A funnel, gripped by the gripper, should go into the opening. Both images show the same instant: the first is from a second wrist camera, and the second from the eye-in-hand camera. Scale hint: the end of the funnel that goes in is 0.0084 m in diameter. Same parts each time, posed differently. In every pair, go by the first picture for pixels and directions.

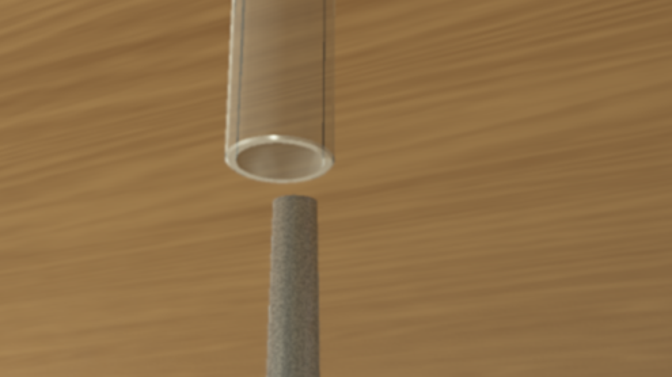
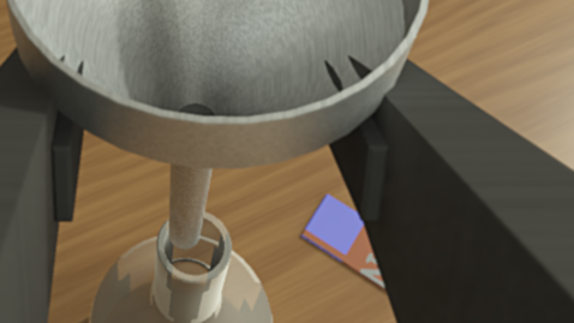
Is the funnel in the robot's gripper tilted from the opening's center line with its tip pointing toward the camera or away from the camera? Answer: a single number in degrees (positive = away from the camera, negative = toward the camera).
-3
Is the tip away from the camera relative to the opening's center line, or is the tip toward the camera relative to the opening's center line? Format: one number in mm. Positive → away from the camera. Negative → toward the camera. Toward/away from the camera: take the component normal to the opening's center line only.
0
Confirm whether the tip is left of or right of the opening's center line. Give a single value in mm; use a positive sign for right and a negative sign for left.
2
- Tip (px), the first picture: [295, 202]

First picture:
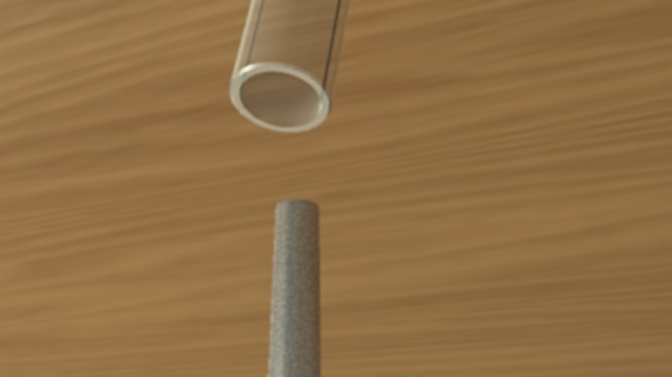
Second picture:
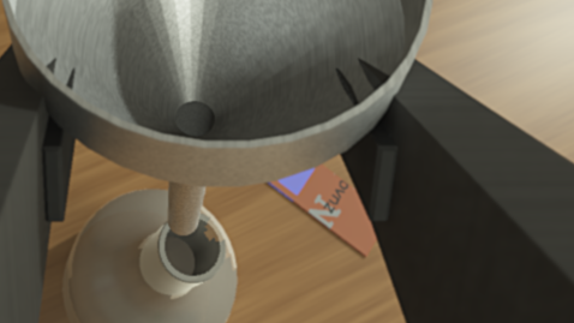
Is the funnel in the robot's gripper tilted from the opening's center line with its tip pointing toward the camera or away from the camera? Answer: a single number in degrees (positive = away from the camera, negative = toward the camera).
-11
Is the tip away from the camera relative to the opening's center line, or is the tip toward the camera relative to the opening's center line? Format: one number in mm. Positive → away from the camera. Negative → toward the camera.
2
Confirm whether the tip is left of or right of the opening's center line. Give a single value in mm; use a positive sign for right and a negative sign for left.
6
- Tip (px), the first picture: [297, 207]

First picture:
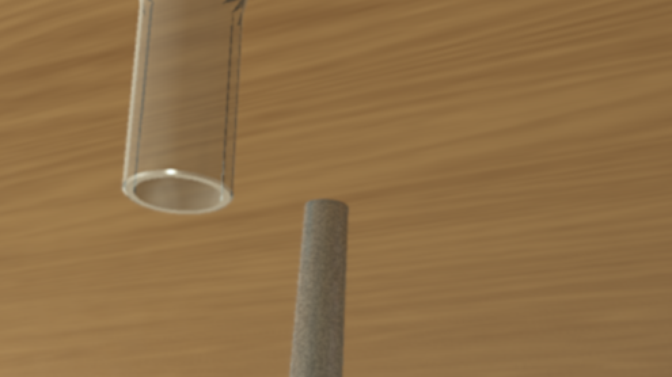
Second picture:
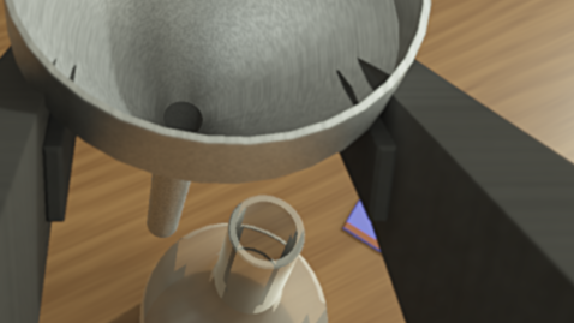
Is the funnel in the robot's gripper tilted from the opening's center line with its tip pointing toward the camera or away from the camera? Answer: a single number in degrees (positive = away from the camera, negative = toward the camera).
-1
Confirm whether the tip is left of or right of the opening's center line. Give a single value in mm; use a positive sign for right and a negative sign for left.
23
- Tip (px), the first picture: [327, 206]
